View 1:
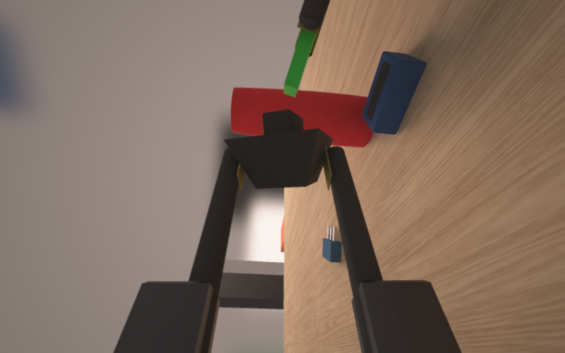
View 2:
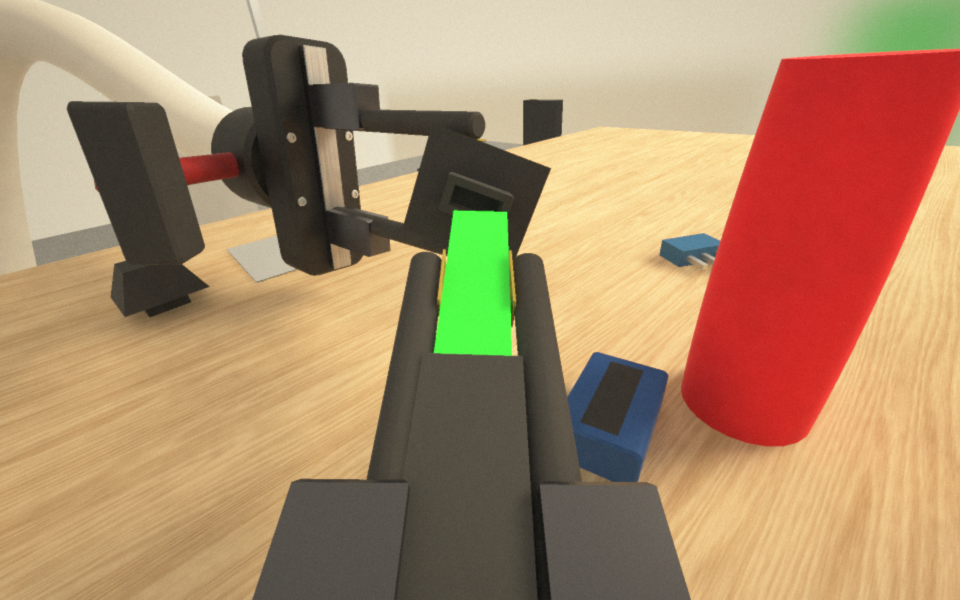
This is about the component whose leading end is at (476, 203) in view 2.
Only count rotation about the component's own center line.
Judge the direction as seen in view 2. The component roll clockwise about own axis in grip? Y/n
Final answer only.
Yes
